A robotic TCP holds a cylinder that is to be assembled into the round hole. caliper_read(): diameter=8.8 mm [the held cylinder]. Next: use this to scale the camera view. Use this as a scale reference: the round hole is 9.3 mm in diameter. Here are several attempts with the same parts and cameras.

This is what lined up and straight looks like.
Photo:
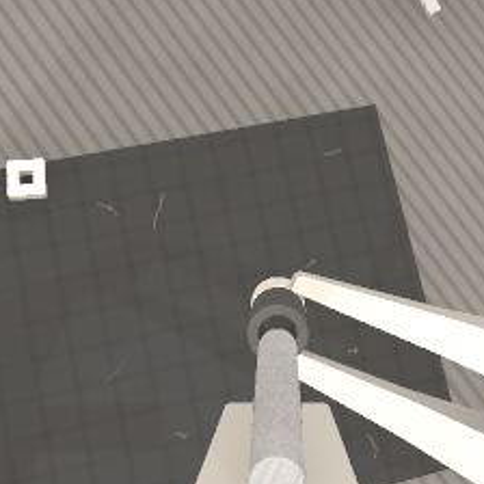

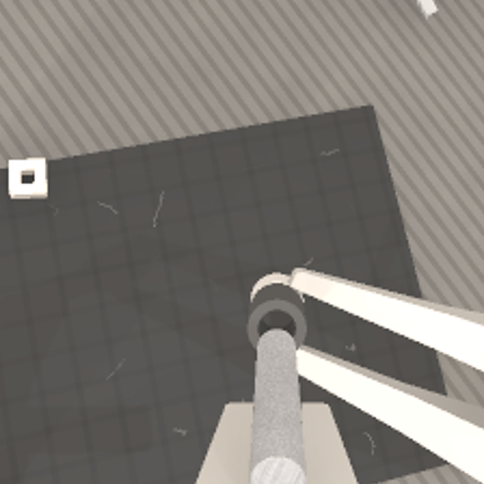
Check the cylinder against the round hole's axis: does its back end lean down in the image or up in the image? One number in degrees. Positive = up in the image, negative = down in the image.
0
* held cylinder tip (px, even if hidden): (276, 347)
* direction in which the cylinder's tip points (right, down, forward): [-0.02, -0.05, 1.00]
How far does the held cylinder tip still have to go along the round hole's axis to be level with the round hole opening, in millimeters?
Hard to tell from nearly end-on: roughly 10 to 35 mm. A look from the side would help.

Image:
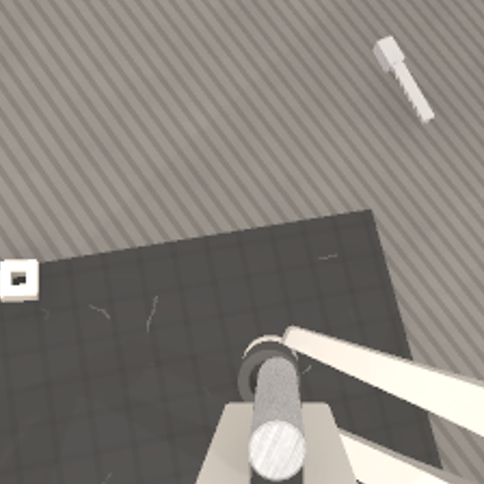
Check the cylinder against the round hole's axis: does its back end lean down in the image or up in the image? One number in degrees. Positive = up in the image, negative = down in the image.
0
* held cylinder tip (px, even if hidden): (277, 376)
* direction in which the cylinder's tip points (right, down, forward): [-0.01, 0.10, 0.99]
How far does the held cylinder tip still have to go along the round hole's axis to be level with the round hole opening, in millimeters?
Hard to tell from nearly end-on: roughly 0 to 22 mm. A look from the side would help.
